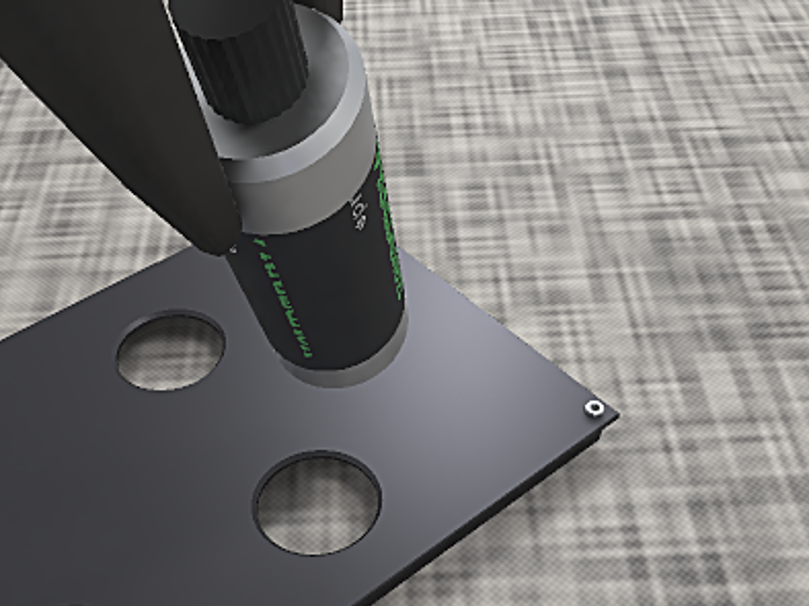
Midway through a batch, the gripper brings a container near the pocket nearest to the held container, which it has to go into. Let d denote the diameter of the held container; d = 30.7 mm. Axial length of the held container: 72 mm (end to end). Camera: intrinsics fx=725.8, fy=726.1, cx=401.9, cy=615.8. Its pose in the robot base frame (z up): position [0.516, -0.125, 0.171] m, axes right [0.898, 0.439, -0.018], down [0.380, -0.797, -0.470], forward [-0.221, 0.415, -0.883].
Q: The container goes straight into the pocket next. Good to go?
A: No. Tilt the container's rear end 8.1° to the right and 15.2° away from the viewer, pivoting on its leading end. Shift the container 12.2 mm to the left and 8.3 mm toward the viewer. Then push it straight in.

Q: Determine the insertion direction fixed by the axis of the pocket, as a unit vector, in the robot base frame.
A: [0.00, 0.00, -1.00]

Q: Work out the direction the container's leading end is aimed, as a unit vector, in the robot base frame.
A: [-0.04, 0.29, -0.96]

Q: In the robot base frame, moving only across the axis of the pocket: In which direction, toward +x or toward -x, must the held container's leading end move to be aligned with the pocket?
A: -x

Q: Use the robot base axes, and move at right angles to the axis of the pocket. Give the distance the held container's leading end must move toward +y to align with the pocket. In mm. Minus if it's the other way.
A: -13.8
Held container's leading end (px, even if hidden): [340, 329]
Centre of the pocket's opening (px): [316, 500]
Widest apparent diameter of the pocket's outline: 122 px
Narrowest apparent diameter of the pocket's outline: 97 px
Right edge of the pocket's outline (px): [377, 492]
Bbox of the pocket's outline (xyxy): [255, 453, 377, 552]
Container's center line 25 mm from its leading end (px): [314, 251]
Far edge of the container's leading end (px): [329, 278]
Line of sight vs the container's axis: 35.0°
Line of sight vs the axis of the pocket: 37.8°
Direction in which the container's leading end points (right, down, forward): [0.11, 0.20, 0.97]
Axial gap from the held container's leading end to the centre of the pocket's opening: 48.5 mm
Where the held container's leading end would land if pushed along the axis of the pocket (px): [356, 471]
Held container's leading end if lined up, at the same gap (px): [289, 363]
